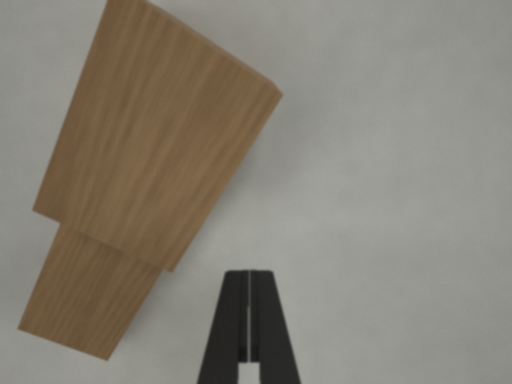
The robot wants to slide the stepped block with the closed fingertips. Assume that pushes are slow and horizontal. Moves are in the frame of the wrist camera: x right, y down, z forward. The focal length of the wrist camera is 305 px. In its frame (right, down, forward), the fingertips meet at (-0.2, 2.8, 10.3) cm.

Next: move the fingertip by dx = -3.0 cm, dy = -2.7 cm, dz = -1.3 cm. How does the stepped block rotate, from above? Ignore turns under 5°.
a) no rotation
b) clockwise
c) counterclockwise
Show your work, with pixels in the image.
The push goes from (249, 275) to (145, 196).
In the image, it goes mostly left.
The center of mass is at (142, 188). Projected to the push's height, it's at (122, 213).
The push's line passes above the center of mass.
Pushing left, above the center of mass, turns it counterclockwise.
Answer: c

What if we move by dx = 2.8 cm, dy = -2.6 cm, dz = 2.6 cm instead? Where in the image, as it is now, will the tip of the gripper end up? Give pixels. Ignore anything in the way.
(316, 198)

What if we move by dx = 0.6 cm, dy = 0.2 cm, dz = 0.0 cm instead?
(265, 280)
